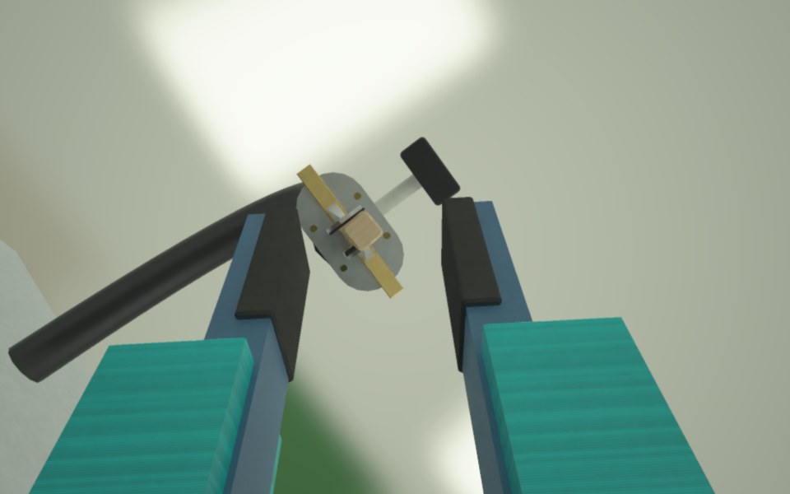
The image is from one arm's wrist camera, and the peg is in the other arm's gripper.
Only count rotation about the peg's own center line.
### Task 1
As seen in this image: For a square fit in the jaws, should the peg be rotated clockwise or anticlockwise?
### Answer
clockwise
